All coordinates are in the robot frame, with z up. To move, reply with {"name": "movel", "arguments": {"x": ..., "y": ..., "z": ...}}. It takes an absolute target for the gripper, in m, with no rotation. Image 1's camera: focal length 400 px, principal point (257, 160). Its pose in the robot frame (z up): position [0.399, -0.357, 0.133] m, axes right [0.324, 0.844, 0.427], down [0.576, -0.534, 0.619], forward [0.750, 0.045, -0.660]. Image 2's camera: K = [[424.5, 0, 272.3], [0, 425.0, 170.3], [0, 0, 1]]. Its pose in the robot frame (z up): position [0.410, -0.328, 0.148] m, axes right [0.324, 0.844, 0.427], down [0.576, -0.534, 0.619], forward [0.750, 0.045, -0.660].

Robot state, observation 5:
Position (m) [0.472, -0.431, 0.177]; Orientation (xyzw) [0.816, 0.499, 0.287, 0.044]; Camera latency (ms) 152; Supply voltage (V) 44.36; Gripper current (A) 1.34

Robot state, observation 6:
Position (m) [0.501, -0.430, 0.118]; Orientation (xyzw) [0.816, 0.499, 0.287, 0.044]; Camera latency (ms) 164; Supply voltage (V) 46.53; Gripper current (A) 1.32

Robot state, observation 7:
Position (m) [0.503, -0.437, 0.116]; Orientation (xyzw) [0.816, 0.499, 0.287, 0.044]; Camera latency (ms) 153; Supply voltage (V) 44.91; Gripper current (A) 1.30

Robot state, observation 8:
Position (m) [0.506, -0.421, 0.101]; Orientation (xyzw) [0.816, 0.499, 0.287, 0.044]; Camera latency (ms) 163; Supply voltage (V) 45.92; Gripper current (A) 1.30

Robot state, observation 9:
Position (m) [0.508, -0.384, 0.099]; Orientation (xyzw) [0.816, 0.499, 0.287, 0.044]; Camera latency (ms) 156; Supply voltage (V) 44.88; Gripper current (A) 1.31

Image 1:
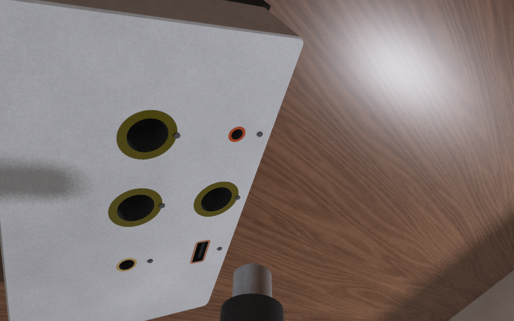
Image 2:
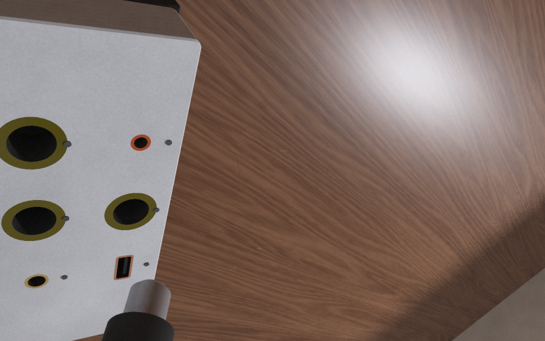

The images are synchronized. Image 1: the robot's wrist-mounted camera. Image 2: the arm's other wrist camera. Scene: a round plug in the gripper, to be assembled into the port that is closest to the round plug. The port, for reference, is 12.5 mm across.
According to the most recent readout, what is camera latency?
156 ms

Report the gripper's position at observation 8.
[0.506, -0.421, 0.101]
